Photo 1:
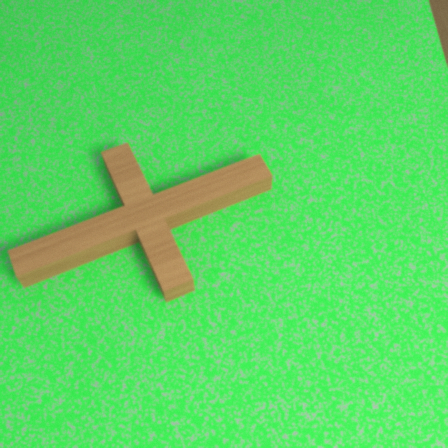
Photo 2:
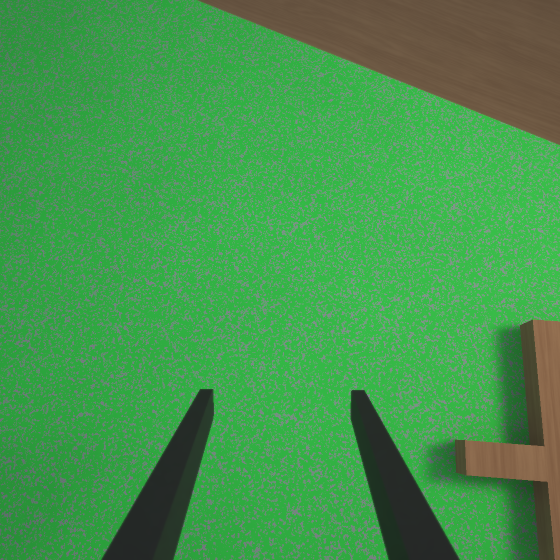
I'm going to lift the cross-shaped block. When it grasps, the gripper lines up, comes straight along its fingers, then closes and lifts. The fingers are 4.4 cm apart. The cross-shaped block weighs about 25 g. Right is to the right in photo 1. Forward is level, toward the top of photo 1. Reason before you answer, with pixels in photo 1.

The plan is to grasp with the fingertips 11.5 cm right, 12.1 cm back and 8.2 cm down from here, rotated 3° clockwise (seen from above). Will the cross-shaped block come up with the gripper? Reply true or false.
Open fingertips: (269, 181) and (310, 249)
Their height above the table: 0.6 cm
Way in: a finger hits the cross-shaped block at (253, 176).
Answer: false
